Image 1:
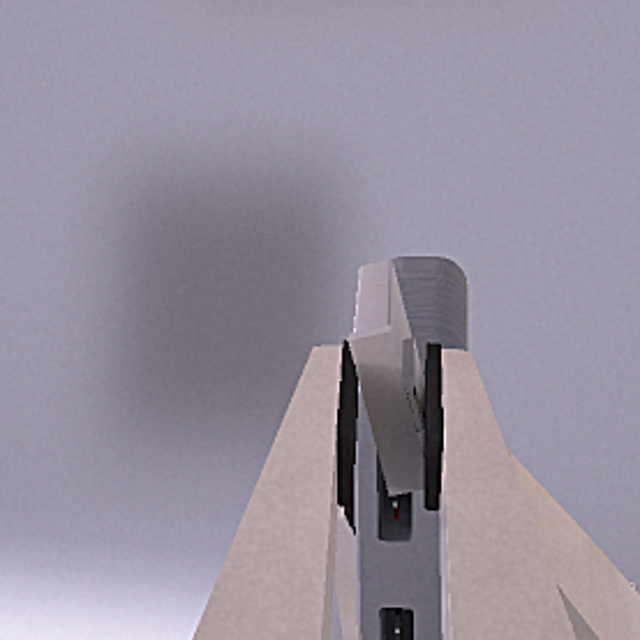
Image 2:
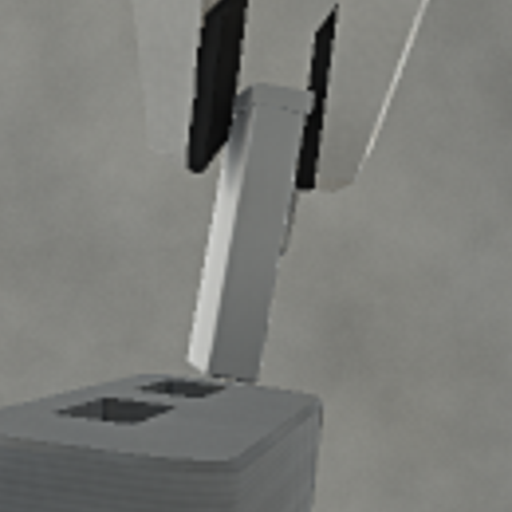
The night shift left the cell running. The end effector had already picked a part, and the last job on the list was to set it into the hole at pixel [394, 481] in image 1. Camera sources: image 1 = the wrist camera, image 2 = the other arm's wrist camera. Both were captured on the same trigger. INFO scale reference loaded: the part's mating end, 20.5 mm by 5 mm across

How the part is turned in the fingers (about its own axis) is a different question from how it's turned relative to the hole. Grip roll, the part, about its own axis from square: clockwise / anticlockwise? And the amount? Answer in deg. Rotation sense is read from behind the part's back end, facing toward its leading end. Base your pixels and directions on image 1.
Anticlockwise, 15°
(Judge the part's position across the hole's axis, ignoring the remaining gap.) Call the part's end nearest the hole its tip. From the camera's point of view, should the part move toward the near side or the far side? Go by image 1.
Toward the far side.
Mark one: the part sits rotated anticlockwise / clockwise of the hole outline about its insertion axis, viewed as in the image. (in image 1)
anticlockwise
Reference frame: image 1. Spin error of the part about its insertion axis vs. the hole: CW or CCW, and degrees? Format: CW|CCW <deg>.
CCW 13
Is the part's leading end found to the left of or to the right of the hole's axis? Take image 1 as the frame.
Left
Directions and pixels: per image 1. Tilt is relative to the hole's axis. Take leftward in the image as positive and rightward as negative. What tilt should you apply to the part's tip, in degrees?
-3°
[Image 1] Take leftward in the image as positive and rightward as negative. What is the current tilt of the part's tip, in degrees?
3°
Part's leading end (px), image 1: (391, 325)
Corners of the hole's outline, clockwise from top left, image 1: (375, 419), (411, 420), (412, 542), (378, 540)
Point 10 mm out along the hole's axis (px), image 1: (390, 519)
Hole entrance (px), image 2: (183, 388)
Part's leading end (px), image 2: (220, 373)
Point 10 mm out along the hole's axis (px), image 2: (198, 271)
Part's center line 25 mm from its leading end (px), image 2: (265, 121)
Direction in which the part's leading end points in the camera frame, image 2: [-0.18, 0.98, 0.03]
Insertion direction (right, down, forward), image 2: [-0.12, 0.99, 0.03]
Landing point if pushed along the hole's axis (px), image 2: (220, 376)
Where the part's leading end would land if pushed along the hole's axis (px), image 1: (392, 324)
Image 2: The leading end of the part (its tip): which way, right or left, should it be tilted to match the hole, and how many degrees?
Right, 3°
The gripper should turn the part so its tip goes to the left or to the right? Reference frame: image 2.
So the tip goes to the right.
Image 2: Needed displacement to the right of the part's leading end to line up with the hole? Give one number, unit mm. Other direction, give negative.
-3.1
